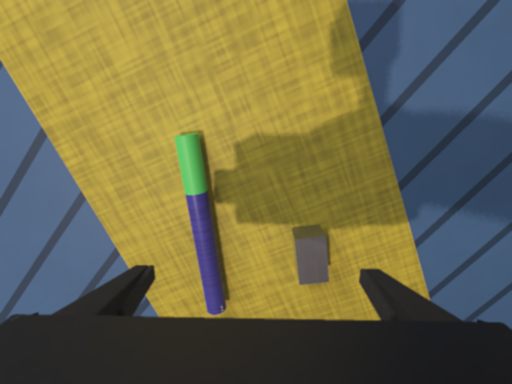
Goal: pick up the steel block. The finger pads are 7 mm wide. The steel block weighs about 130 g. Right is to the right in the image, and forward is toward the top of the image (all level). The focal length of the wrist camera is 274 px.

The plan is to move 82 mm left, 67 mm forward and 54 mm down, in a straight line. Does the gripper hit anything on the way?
No.
